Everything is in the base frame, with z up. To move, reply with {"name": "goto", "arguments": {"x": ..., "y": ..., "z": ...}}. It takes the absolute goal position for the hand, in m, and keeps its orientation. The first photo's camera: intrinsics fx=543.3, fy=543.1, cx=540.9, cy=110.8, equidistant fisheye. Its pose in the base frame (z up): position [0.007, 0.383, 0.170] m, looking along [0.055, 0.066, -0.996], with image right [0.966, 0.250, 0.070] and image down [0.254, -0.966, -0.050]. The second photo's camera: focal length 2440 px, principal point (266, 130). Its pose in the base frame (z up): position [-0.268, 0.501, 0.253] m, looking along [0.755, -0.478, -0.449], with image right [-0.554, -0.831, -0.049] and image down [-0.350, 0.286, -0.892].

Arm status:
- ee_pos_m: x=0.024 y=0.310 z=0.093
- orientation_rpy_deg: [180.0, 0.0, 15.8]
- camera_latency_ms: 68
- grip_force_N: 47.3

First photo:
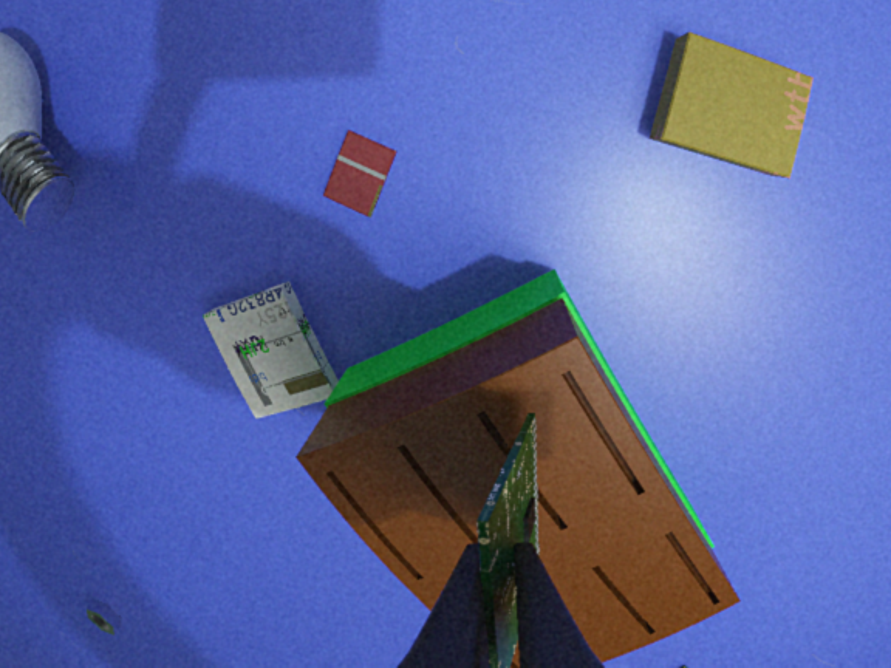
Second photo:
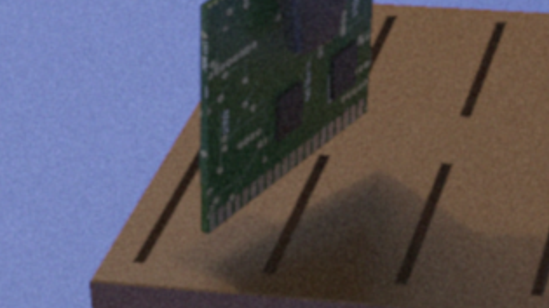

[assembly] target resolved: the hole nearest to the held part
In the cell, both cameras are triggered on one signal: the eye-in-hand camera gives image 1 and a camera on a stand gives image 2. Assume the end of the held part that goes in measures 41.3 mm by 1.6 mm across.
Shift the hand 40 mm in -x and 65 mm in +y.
{"name": "goto", "arguments": {"x": -0.016, "y": 0.375, "z": 0.093}}
